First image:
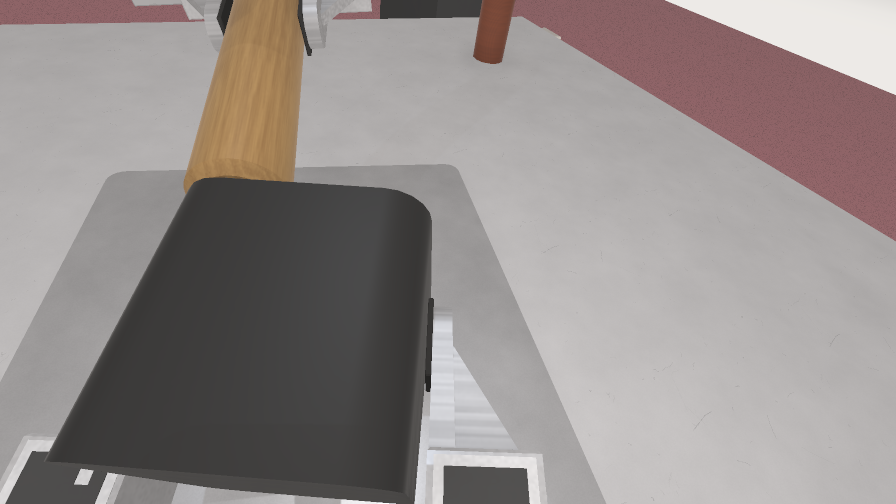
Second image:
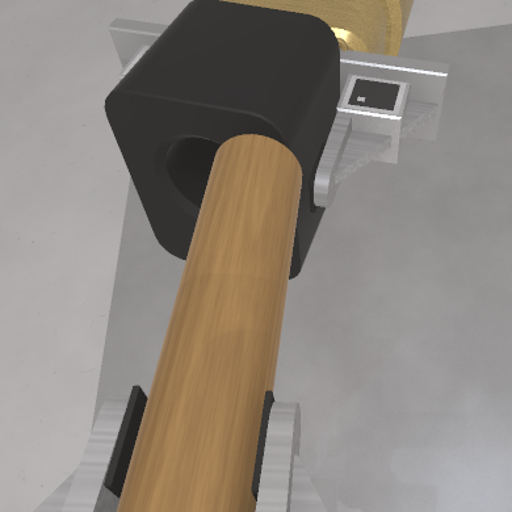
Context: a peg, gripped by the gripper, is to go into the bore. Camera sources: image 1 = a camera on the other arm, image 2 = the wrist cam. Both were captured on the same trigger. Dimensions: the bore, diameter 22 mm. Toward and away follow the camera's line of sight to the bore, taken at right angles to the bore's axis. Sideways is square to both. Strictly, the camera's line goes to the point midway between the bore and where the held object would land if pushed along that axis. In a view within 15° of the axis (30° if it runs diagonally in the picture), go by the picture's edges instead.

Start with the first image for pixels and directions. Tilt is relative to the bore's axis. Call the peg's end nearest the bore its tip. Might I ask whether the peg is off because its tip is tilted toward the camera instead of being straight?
Yes
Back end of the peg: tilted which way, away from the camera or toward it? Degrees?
Away from the camera, 6°
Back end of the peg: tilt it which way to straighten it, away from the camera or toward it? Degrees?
Toward the camera, 6°
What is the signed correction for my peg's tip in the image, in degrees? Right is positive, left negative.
-10°
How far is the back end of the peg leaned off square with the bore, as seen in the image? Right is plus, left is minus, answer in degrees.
-10°
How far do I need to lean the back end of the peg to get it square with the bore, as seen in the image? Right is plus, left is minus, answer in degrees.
10°
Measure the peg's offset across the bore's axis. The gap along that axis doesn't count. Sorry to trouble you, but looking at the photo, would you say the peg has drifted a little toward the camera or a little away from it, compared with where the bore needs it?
toward
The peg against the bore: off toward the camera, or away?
toward the camera
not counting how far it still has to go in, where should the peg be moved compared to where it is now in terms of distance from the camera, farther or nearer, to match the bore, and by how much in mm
farther, 3.0 mm
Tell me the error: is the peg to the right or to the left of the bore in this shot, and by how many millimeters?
To the left, 17.6 millimeters
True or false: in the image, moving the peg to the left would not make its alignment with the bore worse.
False
